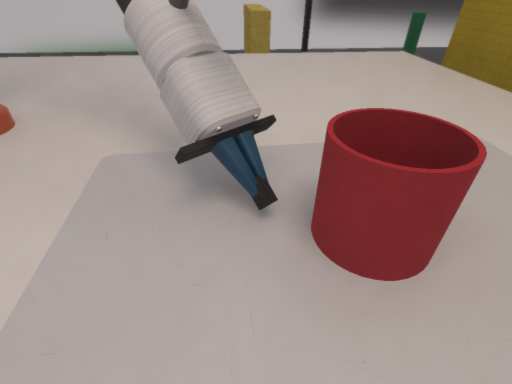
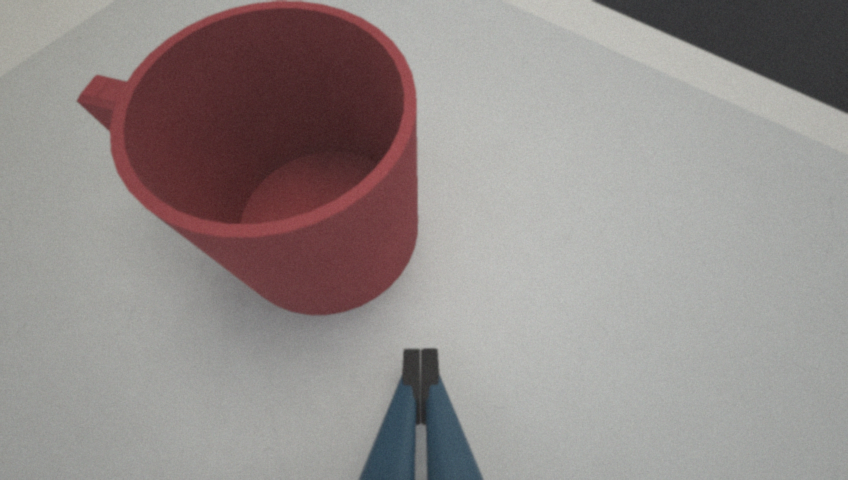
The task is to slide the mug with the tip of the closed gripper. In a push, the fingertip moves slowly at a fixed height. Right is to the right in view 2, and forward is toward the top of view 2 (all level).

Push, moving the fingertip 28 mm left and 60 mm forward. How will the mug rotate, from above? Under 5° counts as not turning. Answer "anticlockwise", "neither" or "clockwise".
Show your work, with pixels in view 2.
The push goes from [420, 360] to [355, 216].
In view 2, it goes mostly up.
The center of mass is at [295, 184]. Projected to the push's height, it's at [308, 209].
The push's line passes right of the center of mass.
Pushing up, right of the center of mass, turns it counterclockwise.
Answer: anticlockwise
